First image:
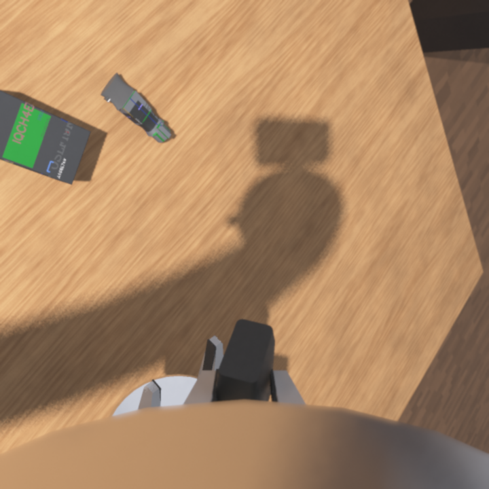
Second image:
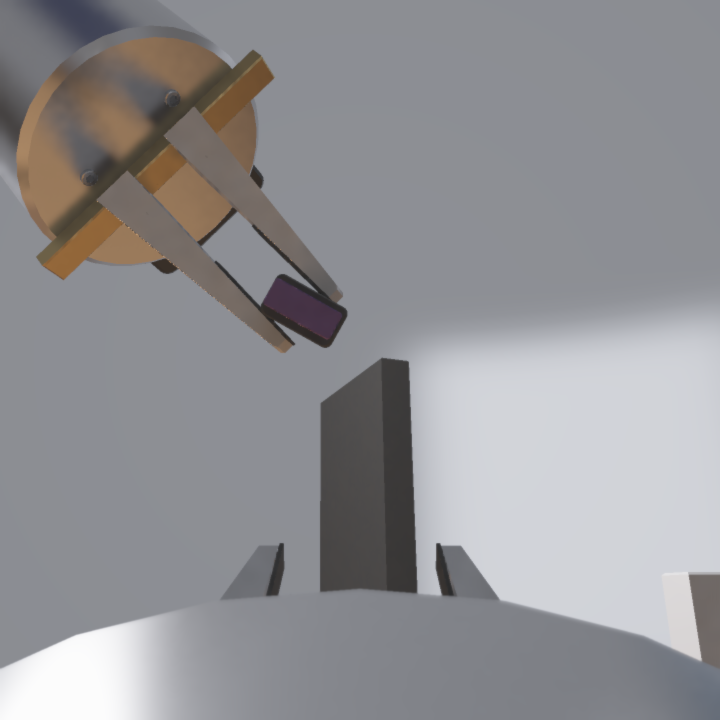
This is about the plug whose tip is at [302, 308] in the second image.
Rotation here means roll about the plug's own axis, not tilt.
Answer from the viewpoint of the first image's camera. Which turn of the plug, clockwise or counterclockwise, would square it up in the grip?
Counterclockwise
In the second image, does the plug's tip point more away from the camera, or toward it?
Toward
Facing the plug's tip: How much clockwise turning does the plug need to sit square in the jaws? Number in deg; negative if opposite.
17
